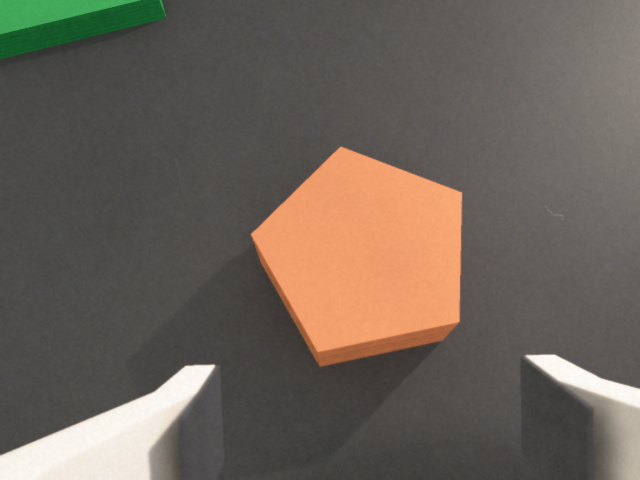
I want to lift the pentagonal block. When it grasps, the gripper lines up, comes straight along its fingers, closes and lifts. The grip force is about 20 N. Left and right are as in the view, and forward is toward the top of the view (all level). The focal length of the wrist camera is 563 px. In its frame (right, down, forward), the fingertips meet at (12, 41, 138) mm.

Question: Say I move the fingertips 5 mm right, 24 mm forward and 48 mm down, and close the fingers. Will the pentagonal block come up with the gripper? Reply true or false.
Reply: false

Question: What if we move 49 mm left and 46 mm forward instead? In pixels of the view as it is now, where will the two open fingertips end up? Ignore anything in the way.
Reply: (56, 240) and (319, 231)

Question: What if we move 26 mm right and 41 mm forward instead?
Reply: (327, 254) and (597, 245)

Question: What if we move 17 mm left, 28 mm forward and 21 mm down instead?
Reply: (185, 319) and (429, 311)

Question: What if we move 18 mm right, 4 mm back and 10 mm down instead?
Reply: (296, 431) and (579, 423)

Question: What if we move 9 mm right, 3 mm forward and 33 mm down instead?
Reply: (273, 412) and (516, 405)

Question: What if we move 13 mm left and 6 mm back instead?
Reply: (165, 440) and (467, 431)

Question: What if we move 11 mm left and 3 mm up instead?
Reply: (176, 411) and (479, 402)
